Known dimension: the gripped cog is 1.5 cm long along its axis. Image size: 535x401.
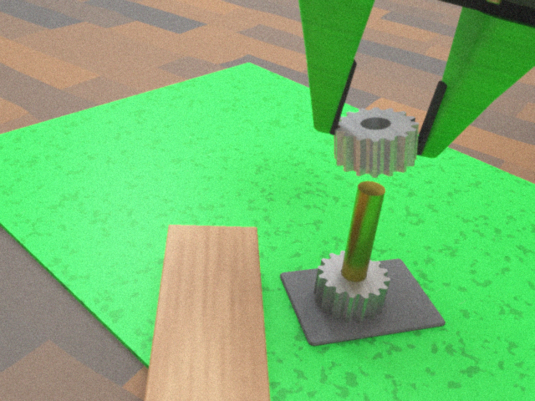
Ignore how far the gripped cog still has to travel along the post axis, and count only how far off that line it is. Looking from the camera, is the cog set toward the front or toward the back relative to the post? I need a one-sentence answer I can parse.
It is set toward the back.
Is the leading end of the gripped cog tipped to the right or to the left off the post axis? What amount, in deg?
9° right
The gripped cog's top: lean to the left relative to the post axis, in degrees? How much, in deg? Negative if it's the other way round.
9
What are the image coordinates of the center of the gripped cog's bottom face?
(374, 158)
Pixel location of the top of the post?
(371, 188)
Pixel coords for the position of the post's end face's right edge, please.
(385, 191)
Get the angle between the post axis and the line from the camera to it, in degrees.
59
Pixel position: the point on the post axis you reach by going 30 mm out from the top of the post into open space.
(385, 121)
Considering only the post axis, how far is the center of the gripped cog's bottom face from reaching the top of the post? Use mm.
11 mm
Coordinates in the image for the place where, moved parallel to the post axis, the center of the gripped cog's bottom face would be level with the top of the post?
(369, 182)
